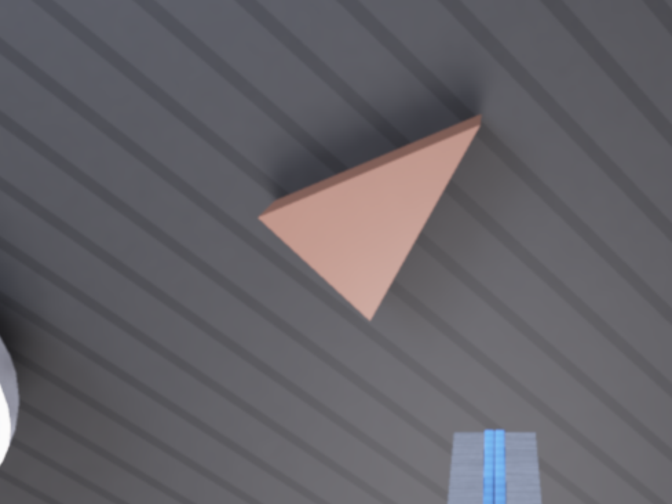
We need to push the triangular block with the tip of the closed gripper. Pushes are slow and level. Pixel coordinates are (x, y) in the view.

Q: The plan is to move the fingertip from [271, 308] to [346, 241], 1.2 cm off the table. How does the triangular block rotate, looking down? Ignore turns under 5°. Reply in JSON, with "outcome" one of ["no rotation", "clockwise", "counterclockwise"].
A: {"outcome": "no rotation"}
